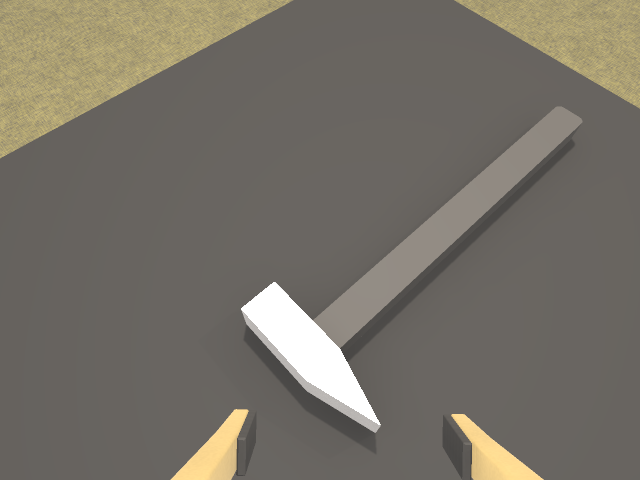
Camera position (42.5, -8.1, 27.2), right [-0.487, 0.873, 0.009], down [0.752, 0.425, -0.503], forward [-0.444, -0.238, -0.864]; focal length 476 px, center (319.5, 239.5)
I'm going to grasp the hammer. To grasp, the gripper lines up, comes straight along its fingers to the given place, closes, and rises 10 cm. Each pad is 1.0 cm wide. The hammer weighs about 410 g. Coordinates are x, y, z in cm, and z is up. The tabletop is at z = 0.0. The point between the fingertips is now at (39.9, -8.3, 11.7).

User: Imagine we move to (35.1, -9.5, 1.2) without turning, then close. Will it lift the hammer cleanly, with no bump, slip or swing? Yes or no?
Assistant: No

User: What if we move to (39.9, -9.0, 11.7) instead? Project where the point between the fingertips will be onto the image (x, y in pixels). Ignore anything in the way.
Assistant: (330, 417)

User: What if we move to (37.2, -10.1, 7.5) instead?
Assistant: (334, 363)
